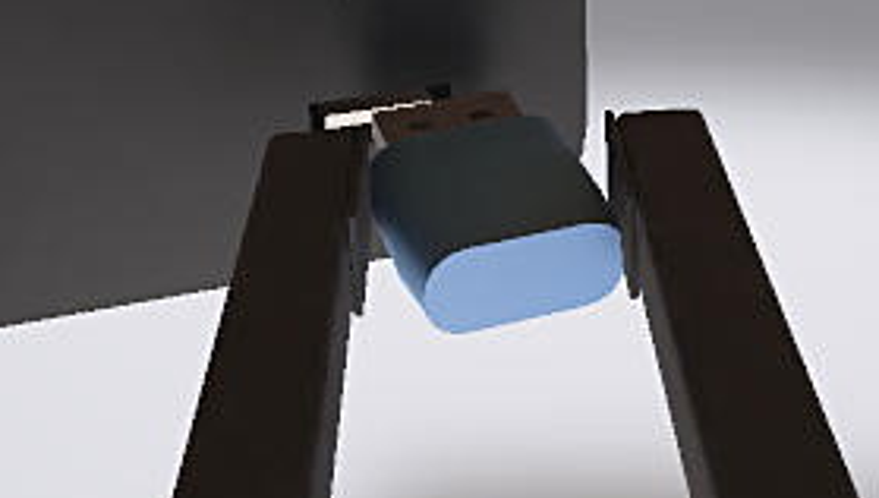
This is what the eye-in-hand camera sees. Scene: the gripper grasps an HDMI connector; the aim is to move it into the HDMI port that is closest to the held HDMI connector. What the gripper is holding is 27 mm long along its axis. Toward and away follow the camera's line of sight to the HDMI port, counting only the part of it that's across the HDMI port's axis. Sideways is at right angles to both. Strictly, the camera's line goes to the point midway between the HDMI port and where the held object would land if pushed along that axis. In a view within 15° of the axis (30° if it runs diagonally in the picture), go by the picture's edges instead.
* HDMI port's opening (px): [382, 117]
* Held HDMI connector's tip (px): [439, 118]
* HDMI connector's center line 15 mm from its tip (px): [483, 199]
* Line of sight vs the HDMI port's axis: 26°
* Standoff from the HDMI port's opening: 2.7 mm
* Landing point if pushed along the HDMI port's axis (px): [432, 108]

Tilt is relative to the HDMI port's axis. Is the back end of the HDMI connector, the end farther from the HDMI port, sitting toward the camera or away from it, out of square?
Away from it

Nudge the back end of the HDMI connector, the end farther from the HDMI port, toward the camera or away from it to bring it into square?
Toward the camera

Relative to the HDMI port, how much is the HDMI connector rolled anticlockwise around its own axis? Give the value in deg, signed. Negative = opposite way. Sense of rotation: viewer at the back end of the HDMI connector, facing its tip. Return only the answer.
1
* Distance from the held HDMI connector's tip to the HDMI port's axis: 5.3 mm
